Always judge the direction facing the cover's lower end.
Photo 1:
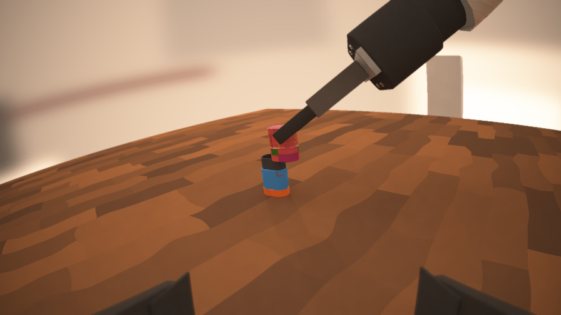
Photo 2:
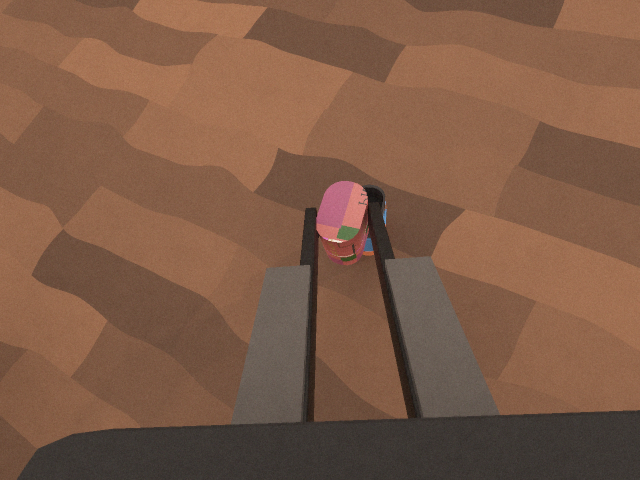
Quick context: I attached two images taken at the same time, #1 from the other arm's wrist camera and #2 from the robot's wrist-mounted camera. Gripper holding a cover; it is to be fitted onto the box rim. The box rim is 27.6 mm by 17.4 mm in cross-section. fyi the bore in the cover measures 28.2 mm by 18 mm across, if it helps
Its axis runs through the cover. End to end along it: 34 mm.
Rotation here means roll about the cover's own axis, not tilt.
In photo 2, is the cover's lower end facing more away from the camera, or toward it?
Away

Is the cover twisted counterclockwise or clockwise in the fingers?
Counterclockwise

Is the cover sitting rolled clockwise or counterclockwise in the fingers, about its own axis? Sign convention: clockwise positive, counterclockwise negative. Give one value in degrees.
-20
